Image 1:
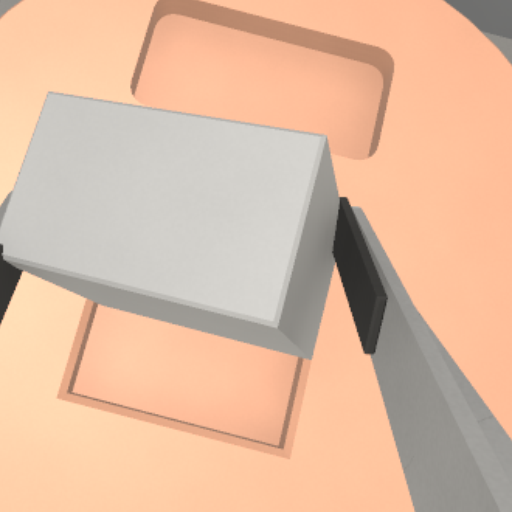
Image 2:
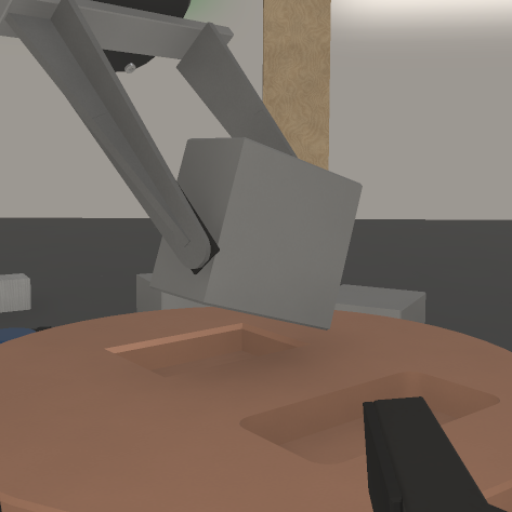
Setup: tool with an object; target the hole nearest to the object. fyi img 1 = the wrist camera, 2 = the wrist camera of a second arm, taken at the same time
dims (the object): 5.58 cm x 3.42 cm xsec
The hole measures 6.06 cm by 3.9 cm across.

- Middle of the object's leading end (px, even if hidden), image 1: x=220, y=266
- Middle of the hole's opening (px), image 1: x=193, y=350
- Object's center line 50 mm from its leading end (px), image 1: x=158, y=204
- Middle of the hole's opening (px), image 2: x=208, y=346
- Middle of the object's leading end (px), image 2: x=240, y=309
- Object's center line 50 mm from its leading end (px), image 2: x=273, y=173
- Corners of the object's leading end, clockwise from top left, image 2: x=151, y=288, x=269, y=314, x=326, y=330, x=203, y=304
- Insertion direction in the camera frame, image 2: [-0.01, 1.00, 0.08]
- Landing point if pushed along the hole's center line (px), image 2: x=240, y=360
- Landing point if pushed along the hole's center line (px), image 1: x=217, y=277
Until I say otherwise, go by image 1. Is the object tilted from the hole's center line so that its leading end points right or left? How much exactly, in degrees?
Right, 17°
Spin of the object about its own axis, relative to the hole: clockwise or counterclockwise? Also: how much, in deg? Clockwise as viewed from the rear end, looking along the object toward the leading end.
Clockwise, 1°
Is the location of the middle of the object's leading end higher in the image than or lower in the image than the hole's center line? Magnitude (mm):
Higher, 20 mm
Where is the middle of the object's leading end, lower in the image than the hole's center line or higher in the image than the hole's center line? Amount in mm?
Higher, 20 mm
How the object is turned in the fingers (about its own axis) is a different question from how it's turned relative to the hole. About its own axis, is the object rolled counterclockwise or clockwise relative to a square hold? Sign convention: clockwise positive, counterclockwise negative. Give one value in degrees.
14
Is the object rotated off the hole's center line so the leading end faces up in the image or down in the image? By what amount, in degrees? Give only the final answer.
Down, 4°
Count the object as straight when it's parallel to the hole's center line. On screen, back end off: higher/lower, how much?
Higher, 4°
